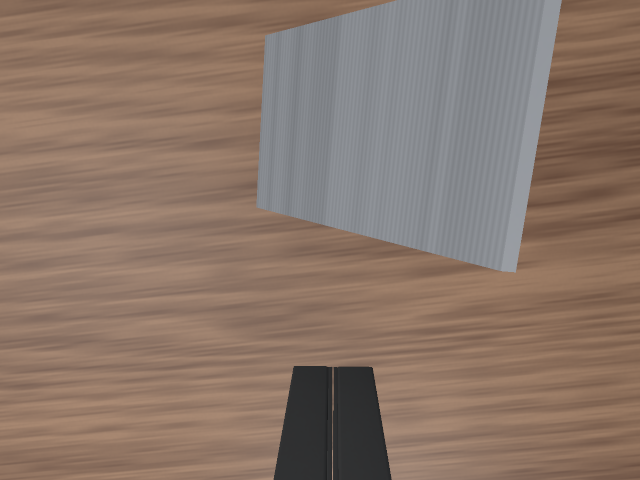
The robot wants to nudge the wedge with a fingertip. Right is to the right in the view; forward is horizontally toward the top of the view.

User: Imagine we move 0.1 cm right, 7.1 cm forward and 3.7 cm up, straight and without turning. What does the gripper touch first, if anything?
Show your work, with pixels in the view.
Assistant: Path of the gripper's tip: [332, 381] to [343, 52]
Height above the table: 0.4 cm to 4.1 cm
After 4.3 cm, a finger hits the wedge at [386, 230].
Answer: The wedge
